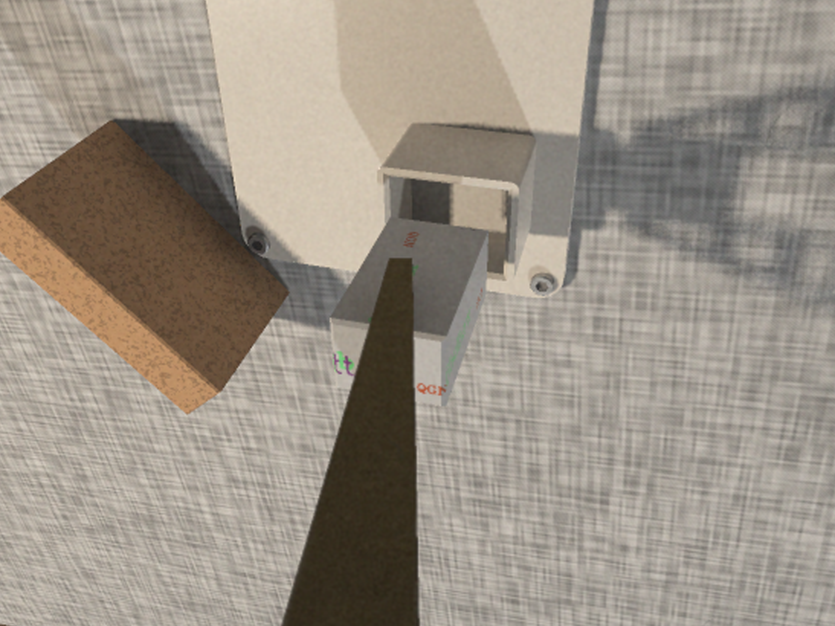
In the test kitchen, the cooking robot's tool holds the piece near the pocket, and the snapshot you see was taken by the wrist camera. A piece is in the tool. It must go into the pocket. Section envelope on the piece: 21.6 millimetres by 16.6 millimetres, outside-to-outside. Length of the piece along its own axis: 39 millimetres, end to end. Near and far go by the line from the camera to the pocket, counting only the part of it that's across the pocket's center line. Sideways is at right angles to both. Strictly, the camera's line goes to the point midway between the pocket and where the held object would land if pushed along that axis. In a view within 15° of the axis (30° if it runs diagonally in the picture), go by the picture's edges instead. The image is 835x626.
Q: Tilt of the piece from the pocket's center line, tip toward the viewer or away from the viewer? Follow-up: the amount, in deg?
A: 0 deg
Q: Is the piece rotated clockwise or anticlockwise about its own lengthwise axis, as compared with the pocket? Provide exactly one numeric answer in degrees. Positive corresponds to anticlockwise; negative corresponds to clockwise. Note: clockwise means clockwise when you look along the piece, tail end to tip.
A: 0
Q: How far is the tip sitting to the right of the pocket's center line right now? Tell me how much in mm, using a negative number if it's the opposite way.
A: +1
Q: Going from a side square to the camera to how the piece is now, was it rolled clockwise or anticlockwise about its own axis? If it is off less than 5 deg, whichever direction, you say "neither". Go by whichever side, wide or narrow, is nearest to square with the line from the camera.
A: anticlockwise
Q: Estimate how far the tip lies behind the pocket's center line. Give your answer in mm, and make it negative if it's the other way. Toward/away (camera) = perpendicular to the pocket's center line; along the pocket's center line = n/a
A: -1
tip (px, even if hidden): (439, 254)
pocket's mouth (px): (446, 228)
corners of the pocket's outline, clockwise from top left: (387, 177), (507, 192), (502, 276), (390, 260)
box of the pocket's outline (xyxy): [387, 177, 507, 276]
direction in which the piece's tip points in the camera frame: [0.25, -0.54, 0.80]
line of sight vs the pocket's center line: 34 deg
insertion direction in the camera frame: [0.25, -0.55, 0.80]
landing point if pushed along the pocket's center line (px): (452, 226)
